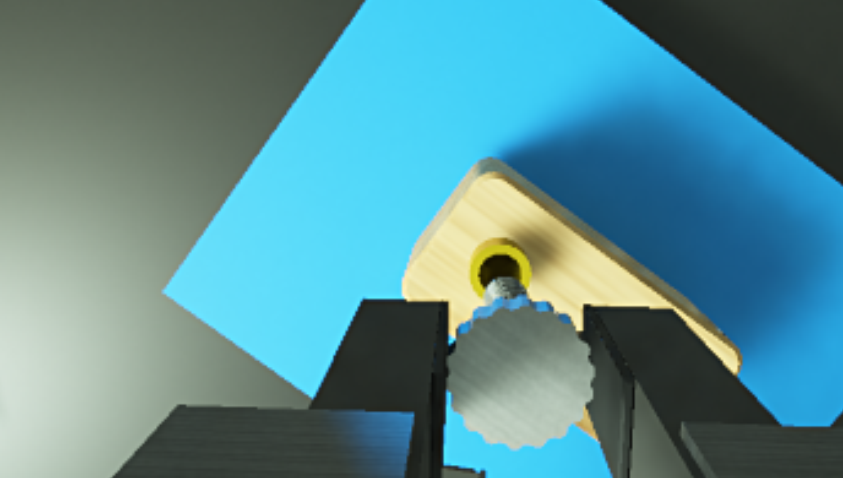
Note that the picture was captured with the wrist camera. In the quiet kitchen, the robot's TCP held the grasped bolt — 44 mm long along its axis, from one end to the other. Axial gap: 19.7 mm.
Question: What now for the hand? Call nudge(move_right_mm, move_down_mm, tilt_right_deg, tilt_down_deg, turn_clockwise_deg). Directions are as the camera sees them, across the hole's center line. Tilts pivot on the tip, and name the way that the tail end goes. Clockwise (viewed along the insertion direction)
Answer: nudge(-0.3, 0.1, 0, 0, 0)
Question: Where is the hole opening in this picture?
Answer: [500, 274]
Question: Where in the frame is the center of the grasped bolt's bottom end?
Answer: [505, 297]
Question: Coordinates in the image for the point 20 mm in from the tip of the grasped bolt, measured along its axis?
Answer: [511, 328]
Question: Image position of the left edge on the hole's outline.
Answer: [478, 274]
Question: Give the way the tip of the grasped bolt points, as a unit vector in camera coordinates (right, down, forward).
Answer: [0.04, -0.16, 0.99]
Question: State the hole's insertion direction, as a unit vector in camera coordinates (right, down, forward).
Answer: [0.04, -0.16, 0.99]
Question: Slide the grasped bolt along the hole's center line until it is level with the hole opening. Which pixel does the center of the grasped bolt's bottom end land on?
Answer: [501, 274]
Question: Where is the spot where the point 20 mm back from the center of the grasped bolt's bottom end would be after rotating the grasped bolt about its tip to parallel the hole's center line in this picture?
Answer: [511, 328]
